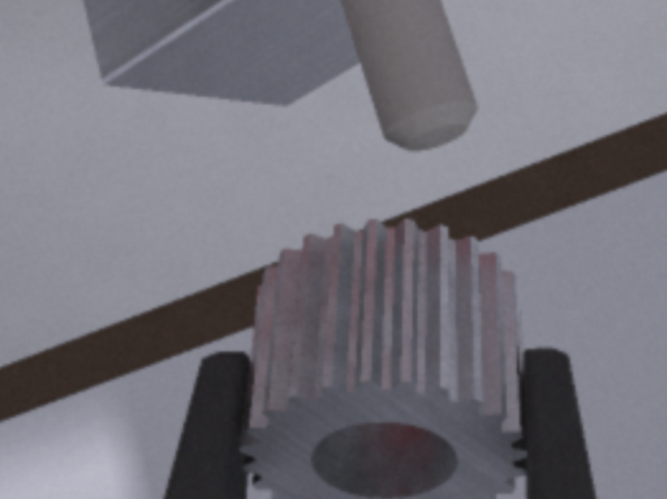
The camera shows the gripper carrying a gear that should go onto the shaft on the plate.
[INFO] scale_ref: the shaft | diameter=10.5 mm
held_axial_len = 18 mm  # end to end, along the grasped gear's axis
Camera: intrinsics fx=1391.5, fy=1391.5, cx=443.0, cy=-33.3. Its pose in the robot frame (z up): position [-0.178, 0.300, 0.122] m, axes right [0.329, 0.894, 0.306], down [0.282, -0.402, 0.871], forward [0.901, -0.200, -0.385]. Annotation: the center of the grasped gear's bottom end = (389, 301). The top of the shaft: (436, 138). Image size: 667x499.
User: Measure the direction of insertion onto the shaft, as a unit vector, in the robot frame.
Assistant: [0.00, 0.00, -1.00]
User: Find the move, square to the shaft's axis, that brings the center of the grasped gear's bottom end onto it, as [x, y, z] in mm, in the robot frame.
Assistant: [1.8, 9.5, 0.0]
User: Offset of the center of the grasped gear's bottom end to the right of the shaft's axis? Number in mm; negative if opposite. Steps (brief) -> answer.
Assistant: Leading end at (389, 301), shaft at (436, 138)
Gap along the axis ≈ 14.4 mm
Pushed straight on, it lands at (349, 169)
Its miss has a component of 91.9 px left
Scale that way ≈ 9.54 px/mm
Offset = 91.9 / 9.54 = 9.6 mm
Final answer: -9.6
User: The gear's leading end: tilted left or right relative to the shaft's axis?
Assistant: Right
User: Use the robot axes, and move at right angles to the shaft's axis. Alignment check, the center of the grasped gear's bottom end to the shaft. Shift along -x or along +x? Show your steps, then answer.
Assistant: Move right ≈ 9.6 mm, along [0.30, 0.96, 0.00]
Move to the far side ≈ -1.1 mm, along [0.96, -0.30, 0.00]
x: 9.6 × 0.3 + -1.1 × 0.96 = 1.8 mm
Final answer: +x
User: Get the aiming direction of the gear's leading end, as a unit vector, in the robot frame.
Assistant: [0.49, 0.11, -0.86]
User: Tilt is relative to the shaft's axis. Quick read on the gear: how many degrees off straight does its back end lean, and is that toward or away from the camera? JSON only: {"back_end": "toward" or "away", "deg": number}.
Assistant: {"back_end": "toward", "deg": 27}
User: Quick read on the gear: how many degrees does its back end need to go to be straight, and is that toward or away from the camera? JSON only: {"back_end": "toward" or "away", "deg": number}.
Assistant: {"back_end": "away", "deg": 27}
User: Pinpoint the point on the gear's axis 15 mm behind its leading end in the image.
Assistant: (385, 436)
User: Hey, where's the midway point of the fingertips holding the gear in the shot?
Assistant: (387, 372)
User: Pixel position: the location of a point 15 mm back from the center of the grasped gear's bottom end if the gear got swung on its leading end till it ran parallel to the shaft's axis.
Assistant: (434, 450)
